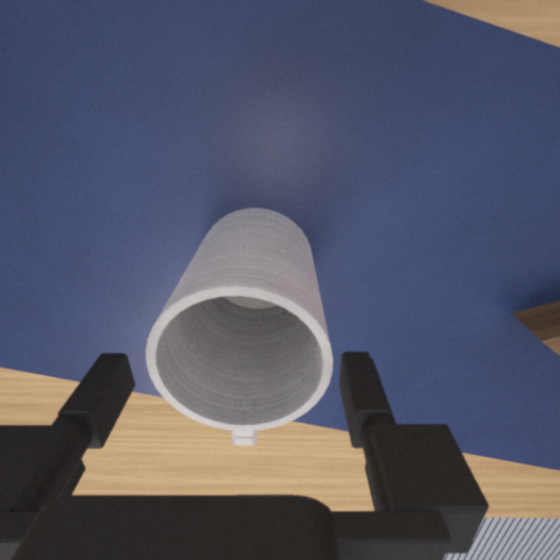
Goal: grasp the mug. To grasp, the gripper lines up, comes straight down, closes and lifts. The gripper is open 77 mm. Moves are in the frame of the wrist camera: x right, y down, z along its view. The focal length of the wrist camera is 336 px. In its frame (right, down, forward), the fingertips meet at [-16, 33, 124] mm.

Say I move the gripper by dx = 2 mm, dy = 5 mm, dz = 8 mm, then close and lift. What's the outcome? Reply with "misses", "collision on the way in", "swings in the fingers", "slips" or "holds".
holds

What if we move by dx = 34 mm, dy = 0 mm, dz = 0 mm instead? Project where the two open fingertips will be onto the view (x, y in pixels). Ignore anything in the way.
[224, 370] and [432, 369]

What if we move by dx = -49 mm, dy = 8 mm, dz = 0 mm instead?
[0, 391] and [207, 390]

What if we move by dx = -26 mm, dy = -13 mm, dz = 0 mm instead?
[60, 335] and [268, 334]

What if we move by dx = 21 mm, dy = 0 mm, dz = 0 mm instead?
[188, 369] and [396, 368]
